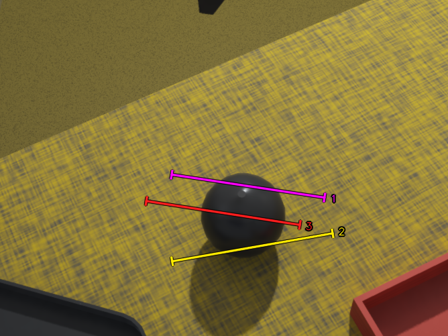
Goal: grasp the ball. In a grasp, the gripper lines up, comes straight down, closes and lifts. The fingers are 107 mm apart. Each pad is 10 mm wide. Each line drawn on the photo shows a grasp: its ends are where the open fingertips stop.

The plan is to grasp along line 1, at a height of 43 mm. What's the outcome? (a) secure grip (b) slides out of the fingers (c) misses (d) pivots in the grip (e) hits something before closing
b
